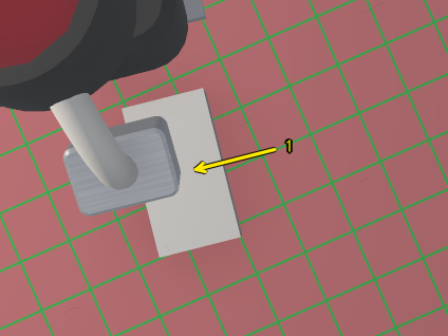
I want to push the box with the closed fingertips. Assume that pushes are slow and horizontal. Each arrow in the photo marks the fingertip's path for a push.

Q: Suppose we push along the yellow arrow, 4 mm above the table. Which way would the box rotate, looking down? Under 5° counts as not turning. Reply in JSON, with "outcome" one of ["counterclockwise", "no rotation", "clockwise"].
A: {"outcome": "no rotation"}
